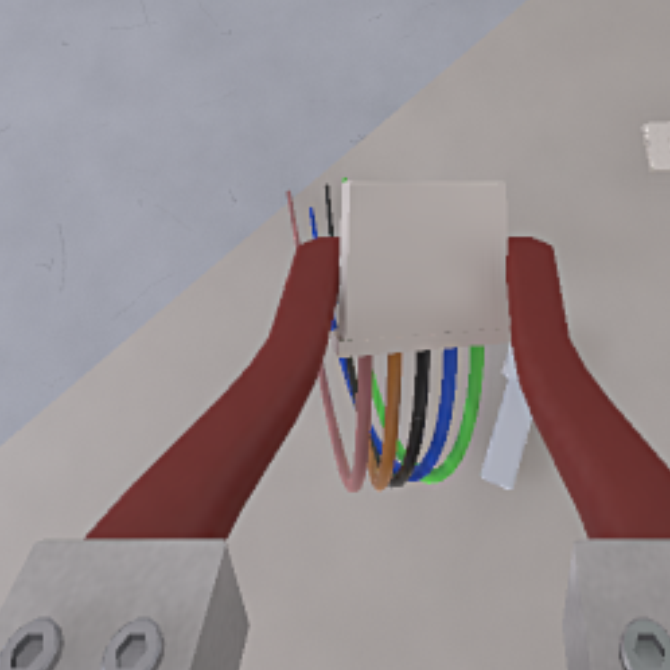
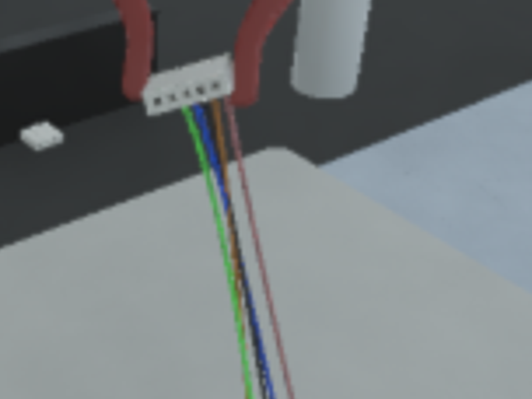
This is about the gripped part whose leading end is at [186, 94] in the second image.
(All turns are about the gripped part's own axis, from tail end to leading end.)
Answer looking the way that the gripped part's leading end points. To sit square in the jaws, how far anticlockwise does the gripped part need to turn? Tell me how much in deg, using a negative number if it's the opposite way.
19

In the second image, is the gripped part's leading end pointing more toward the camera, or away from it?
Toward

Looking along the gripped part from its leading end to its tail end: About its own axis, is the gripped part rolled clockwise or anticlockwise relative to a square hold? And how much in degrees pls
19° anticlockwise

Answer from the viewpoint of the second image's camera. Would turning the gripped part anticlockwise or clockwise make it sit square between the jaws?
Clockwise
